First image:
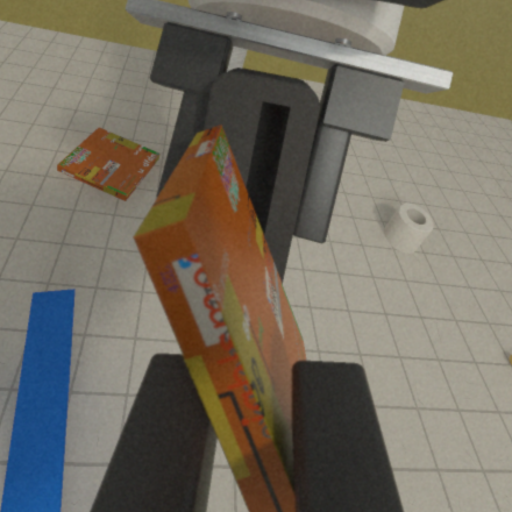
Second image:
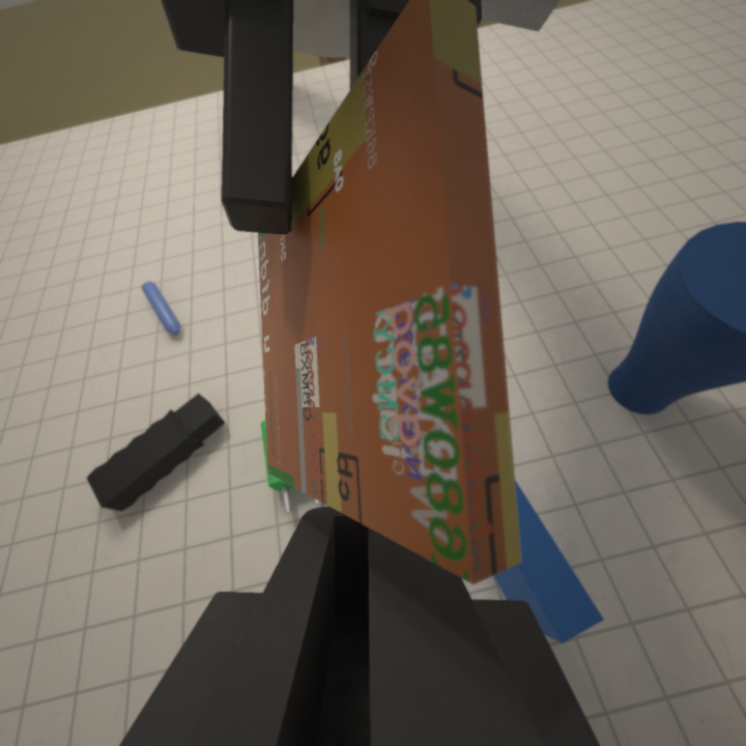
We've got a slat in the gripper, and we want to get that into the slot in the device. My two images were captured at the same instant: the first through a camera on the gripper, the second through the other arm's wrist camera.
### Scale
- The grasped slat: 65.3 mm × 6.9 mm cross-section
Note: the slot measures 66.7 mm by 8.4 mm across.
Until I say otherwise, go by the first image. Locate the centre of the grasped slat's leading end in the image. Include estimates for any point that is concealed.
(251, 238)
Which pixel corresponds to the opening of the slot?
(255, 211)
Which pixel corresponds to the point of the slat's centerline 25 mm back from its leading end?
(251, 292)
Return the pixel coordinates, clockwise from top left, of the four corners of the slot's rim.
(262, 101), (290, 106), (248, 314), (222, 308)
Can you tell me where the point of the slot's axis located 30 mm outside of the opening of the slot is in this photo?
(249, 261)
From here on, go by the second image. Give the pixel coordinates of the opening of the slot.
(342, 585)
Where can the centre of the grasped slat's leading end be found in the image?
(342, 500)
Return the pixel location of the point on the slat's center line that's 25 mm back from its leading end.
(335, 354)
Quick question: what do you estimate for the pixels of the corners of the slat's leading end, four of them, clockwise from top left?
(267, 473), (295, 469), (522, 564), (473, 586)
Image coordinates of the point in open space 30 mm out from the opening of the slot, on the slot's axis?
(342, 397)
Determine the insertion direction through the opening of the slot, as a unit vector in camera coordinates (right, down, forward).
[0.01, 1.00, -0.06]
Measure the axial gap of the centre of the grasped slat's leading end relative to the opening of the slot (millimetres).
13
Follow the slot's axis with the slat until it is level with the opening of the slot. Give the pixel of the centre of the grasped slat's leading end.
(343, 576)
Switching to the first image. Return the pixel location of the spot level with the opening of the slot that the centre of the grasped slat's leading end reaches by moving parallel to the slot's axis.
(254, 220)
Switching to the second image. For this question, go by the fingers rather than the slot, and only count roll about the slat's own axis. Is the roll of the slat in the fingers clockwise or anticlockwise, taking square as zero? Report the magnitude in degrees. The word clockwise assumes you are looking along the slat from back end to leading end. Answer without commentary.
20° anticlockwise
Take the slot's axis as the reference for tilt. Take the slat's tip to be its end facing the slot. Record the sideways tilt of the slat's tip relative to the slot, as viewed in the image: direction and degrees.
Right, 3°
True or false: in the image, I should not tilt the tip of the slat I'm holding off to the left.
False
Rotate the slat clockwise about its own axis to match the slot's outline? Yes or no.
yes
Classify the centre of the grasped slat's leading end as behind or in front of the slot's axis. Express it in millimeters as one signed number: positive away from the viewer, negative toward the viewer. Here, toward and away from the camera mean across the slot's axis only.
3
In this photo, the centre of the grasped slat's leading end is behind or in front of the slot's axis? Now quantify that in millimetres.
3 mm behind
